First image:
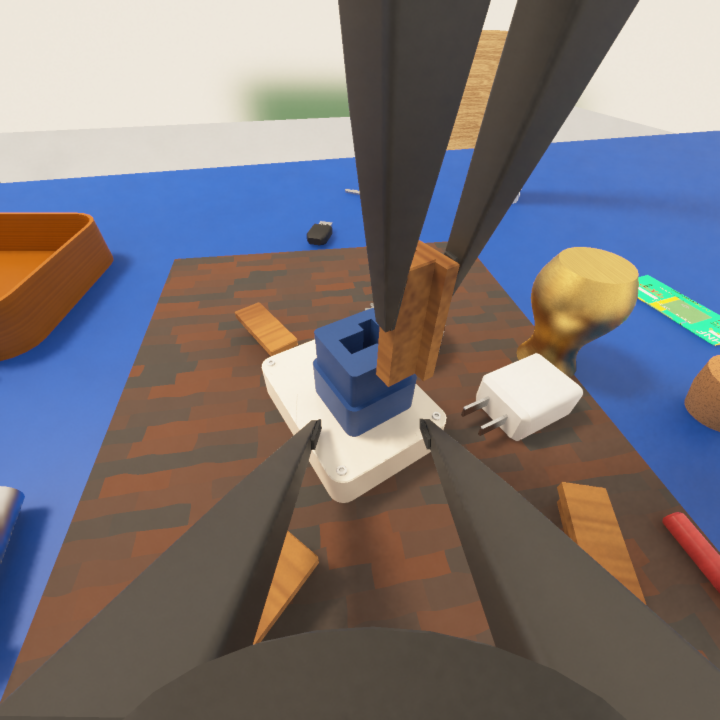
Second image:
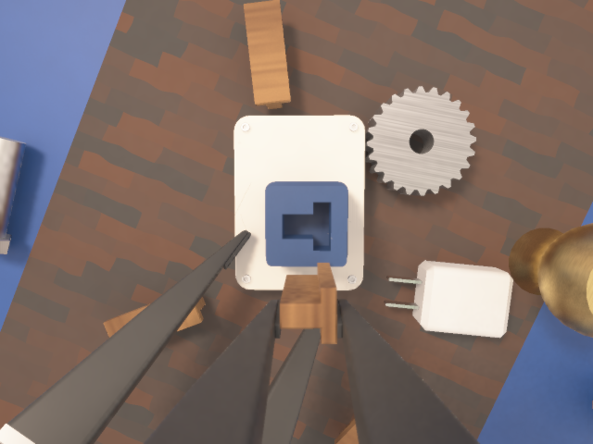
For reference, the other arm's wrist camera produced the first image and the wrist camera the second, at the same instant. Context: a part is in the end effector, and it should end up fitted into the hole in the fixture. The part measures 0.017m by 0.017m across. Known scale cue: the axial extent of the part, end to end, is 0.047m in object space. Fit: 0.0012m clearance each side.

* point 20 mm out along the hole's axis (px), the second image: [306, 231]
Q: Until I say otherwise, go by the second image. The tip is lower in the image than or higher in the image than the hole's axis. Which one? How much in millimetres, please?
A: lower, 23.0 mm
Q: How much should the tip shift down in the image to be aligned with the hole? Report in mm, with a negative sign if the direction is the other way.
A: -23.0
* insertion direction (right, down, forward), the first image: [-0.02, 0.71, 0.70]
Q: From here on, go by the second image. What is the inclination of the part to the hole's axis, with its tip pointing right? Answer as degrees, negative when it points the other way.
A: 0
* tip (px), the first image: [400, 372]
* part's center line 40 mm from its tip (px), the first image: [413, 279]
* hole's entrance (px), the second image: [306, 226]
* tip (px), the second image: [307, 283]
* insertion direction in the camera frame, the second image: [0.03, -0.08, 1.00]
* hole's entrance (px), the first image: [365, 338]
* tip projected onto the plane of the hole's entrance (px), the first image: [400, 372]
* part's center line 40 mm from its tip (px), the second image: [308, 310]
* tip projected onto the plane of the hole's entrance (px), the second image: [307, 283]
